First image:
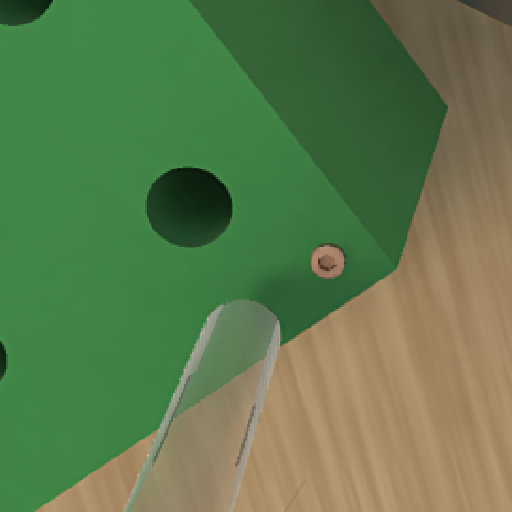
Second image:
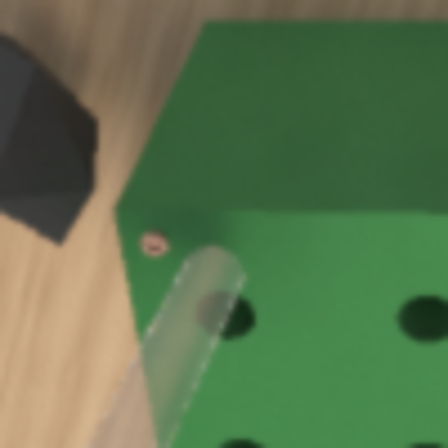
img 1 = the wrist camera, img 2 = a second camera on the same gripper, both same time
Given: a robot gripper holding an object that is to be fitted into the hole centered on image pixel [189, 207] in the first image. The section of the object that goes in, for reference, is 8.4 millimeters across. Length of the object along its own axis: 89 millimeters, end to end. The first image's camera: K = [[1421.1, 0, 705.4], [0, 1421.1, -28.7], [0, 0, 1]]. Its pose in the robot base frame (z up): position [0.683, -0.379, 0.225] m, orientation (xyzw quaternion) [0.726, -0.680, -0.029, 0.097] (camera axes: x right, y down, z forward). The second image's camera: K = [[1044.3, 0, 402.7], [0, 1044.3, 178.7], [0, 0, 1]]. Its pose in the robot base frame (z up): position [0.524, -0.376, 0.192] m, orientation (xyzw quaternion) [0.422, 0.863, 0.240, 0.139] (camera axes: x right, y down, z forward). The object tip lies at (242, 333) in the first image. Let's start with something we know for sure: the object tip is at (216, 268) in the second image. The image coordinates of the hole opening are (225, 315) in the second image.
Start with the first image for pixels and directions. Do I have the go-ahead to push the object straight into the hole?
Not yet. Tilt the object's rear end 5° left and 3° down in the image, pivoting on its tip. Move the object 6.6 mm left and 12.4 mm up in the image. Then slide it straight in.
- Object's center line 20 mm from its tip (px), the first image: (214, 412)
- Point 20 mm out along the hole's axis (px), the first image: (135, 276)
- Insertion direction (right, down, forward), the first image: [-0.09, -0.18, 0.98]
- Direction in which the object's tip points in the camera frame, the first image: [-0.18, -0.13, 0.97]
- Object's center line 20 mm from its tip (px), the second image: (169, 363)
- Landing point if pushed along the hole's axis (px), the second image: (224, 241)
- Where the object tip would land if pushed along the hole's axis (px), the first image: (255, 308)
